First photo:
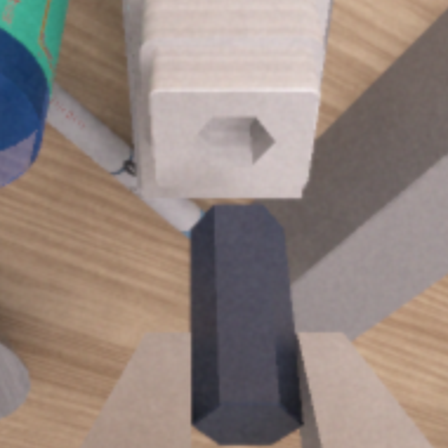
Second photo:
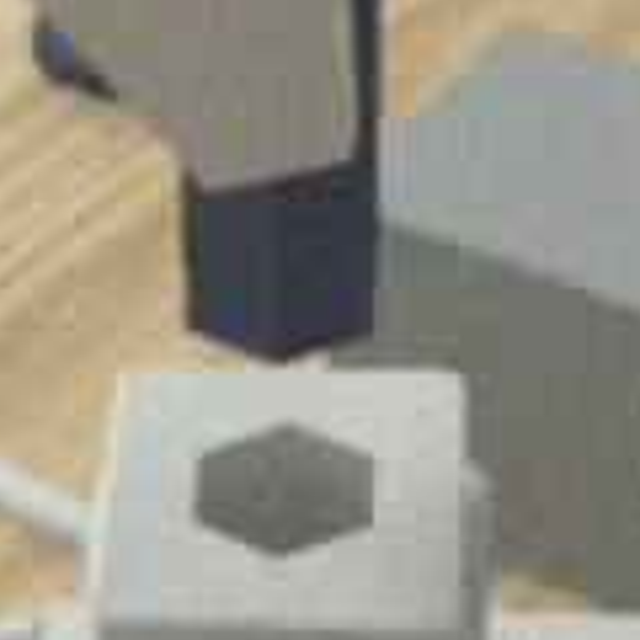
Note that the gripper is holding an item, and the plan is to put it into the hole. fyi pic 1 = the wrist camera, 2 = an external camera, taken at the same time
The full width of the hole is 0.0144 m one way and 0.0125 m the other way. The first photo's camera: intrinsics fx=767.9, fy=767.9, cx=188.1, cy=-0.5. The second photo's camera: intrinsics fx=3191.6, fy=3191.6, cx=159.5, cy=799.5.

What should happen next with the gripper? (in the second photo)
It's lined up and straight, so slide it straight in.
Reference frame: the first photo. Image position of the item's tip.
(236,227)
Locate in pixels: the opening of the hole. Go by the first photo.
(232,142)
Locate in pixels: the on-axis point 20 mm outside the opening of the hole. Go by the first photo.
(238,249)
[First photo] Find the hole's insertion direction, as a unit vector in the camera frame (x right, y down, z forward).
[0.00, -0.64, 0.77]
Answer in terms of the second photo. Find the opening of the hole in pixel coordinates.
(284,489)
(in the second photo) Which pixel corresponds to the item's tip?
(281,302)
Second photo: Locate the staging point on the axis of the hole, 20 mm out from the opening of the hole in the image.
(282,256)
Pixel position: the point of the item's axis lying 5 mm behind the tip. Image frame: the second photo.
(281,240)
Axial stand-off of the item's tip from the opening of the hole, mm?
16.3 mm
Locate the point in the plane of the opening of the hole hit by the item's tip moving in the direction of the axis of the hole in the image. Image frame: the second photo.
(283,489)
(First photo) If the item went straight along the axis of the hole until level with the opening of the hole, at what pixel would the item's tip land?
(232,142)
